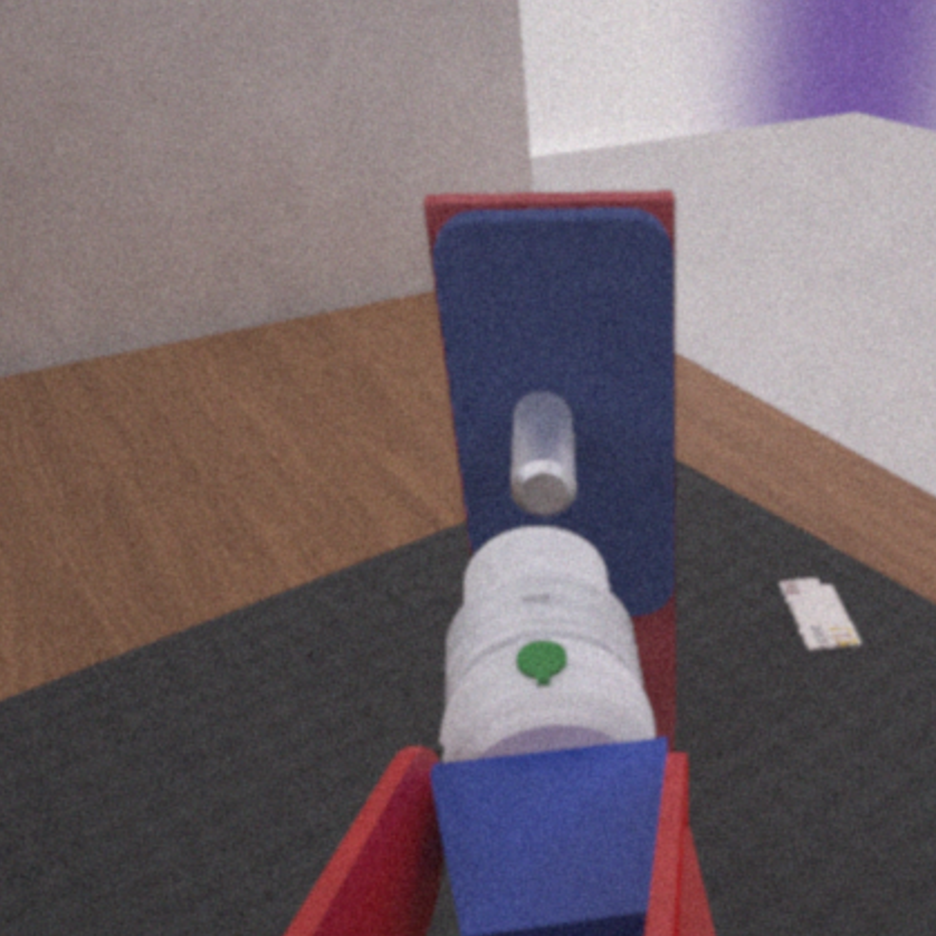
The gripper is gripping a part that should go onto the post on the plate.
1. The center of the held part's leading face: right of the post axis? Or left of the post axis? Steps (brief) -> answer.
Leading end at (536, 583), post at (543, 493)
Gap along the axis ≈ 28.3 mm
Pushed straight on, it lands at (536, 496)
Its miss has a component of 7.8 px left
Scale that way ≈ 5.49 px/mm
Offset = 7.8 / 5.49 = 1.4 mm
Final answer: left
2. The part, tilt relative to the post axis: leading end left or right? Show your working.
Leading end at (536, 583)
50 mm back along its center line: (556, 827)
If it were straight, that would be at (537, 816)
The difference has a component of 19.1 px right
At about 8.21 px/mm, that's 19.1 / 8.21 = 2.3 mm
Its tail end leans asin(2.3 / 50) = 3° that way, so its leading end points left
Final answer: left
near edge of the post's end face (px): (543, 472)
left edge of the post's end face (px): (520, 492)
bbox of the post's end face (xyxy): [520, 472, 567, 512]
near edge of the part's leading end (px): (535, 525)
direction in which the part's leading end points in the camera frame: [-0.18, -0.60, 0.78]
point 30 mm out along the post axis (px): (545, 585)
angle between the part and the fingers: 19°
